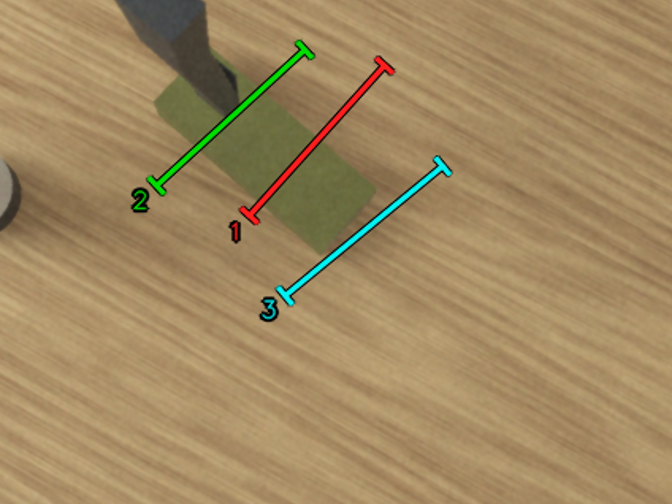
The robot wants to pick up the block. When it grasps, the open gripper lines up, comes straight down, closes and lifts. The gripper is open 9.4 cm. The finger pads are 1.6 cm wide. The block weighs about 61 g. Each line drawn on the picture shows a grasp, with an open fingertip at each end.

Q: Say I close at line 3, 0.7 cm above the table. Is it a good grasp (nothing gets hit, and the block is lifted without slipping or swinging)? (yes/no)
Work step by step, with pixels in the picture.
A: Open fingertips: (285, 295) and (442, 166)
Way in: clear.
The fingers overlap it by 1.1 cm from their tips.
They meet a corner or a slope.
That's too steep for friction to hold.
Answer: no
